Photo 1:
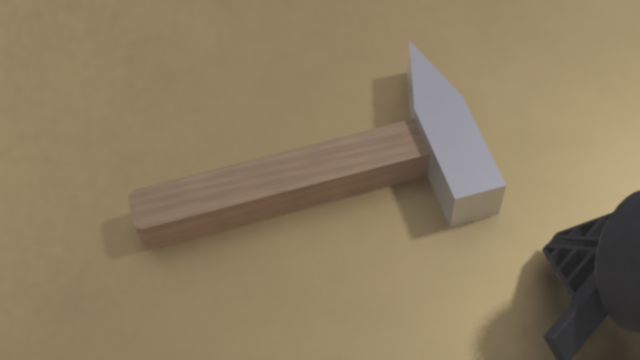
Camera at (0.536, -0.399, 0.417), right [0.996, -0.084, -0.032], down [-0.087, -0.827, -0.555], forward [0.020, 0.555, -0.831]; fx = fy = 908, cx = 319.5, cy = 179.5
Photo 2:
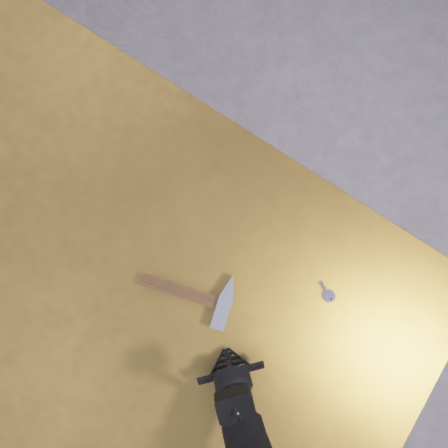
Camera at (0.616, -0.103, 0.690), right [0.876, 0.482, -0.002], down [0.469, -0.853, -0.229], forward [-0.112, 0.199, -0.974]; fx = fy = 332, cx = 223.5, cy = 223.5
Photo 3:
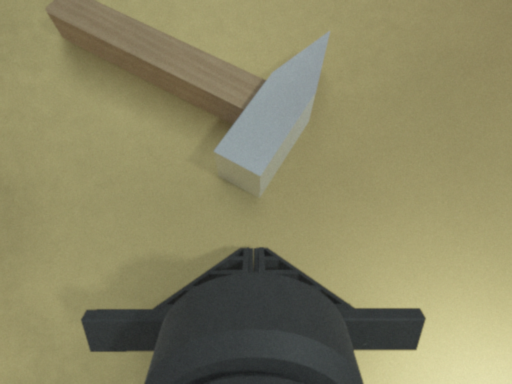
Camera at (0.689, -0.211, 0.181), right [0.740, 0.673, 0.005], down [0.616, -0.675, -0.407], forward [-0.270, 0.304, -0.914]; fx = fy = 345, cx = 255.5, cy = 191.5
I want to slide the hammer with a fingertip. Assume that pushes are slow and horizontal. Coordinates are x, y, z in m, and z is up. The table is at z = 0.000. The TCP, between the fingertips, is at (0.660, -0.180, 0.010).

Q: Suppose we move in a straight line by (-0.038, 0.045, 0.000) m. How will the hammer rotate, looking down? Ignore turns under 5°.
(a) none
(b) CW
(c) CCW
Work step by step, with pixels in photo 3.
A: The push goes from (253, 252) to (258, 151).
In photo 3, it goes mostly up.
The center of mass is at (265, 112). Projected to the push's height, it's at (264, 116).
The push's line passes through the center of mass.
Pushing up, through the center of mass, slides it with almost no turn.
Answer: a

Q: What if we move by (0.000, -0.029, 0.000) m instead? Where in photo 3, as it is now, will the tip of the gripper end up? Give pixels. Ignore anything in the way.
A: (213, 295)
